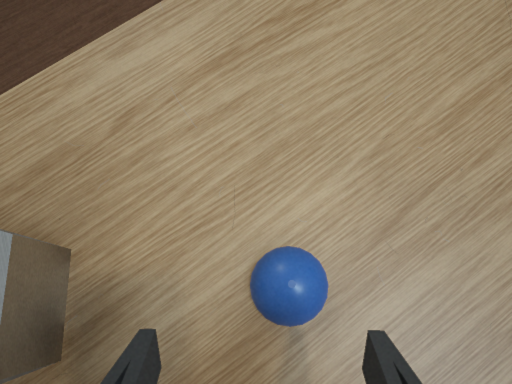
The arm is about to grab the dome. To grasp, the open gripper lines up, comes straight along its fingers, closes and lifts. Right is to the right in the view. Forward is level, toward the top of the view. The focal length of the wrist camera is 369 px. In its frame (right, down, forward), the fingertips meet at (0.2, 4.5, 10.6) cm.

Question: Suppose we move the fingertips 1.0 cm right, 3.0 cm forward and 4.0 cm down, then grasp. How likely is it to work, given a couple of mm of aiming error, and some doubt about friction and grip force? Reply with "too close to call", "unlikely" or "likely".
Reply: unlikely

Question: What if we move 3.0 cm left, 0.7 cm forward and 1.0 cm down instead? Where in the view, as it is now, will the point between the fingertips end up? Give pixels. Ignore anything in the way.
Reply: (166, 321)

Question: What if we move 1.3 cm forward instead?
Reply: (261, 302)

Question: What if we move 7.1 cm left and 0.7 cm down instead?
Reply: (30, 345)
